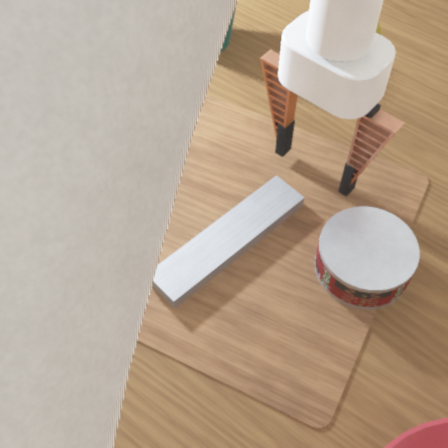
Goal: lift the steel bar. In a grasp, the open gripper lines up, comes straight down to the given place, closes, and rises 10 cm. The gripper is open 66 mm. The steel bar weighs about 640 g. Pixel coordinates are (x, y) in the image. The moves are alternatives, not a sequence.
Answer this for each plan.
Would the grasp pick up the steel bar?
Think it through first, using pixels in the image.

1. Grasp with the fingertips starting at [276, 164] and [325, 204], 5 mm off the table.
Way in: clear.
Between the pads: nothing. They close 9 mm to the side of it.
Answer: No

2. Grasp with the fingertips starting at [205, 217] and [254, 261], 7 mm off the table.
Way in: clear.
The fingers overlap it by 7 mm from their tips.
Width at the pads: 36 mm
Once gripped, the pads press on it head-on.
Weight: about 640 g
Center of mass: [228, 238], 1 mm horizontally from the middle of where it's gripped
The pads can hold that.
Answer: Yes
